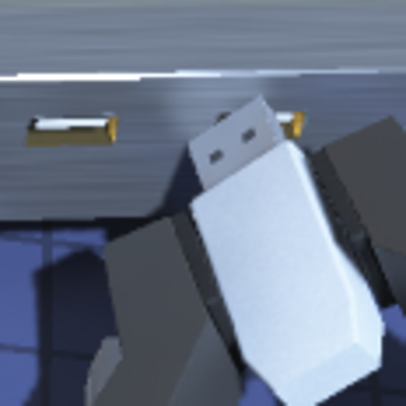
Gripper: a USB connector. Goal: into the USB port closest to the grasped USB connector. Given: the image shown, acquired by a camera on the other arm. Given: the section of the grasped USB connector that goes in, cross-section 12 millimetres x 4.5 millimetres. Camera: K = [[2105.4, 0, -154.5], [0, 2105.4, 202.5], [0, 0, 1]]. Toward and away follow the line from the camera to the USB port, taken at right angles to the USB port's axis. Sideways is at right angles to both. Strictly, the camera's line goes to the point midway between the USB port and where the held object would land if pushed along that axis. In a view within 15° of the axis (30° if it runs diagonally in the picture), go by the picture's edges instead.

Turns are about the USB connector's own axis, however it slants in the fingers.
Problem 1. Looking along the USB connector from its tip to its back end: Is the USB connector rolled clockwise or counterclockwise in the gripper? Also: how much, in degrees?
clockwise, 14 deg
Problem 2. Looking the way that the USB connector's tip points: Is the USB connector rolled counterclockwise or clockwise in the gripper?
counterclockwise
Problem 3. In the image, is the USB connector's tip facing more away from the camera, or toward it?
away
